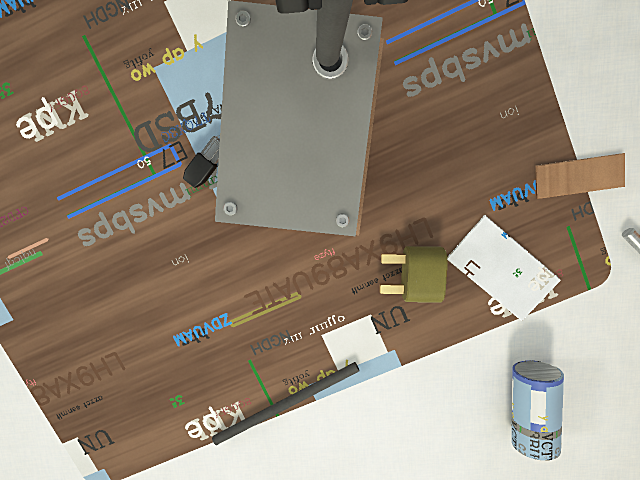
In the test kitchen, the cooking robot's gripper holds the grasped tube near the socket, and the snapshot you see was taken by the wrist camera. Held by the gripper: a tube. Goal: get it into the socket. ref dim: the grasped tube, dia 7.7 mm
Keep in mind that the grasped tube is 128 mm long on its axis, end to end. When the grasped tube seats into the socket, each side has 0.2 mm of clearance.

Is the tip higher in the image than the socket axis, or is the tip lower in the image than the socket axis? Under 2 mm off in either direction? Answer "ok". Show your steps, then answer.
Tip at (327, 53), socket at (330, 59)
Gap along the axis ≈ 6.4 mm
Pushed straight in, it lands at (327, 58)
Its miss has a component of 0.3 px toward the top of the picture
Scale that way ≈ 3.16 px/mm
Offset = 0.3 / 3.16 = 0.1 mm
=> ok
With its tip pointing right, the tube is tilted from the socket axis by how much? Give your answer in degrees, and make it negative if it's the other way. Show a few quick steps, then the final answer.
Tip at (327, 53)
30 mm back along its center line: (332, 21)
If it were straight, that would be at (329, 22)
The difference has a component of 2.3 px right
At about 3.98 px/mm, that's 2.3 / 3.98 = 0.6 mm
Its back end leans asin(0.6 / 30) = 1° that way, so its tip points left
=> -1
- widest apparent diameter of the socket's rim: 26 px
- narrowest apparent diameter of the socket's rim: 24 px
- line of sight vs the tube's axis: 14 degrees
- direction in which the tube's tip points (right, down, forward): [-0.01, -0.18, 0.98]
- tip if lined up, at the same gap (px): (330, 54)
